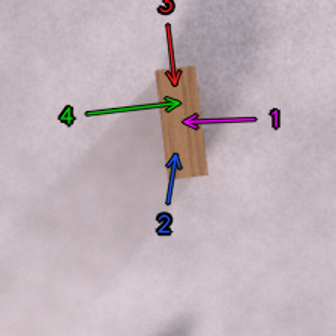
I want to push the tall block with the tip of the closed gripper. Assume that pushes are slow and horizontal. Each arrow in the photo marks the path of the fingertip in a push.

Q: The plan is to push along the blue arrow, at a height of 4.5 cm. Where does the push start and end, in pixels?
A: From (168, 203) to (175, 155)

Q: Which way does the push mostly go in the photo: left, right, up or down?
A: up

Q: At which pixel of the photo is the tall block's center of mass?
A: (181, 121)

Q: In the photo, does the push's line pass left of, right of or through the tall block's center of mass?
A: Through it

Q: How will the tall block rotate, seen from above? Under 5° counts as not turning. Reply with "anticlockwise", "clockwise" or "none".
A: none
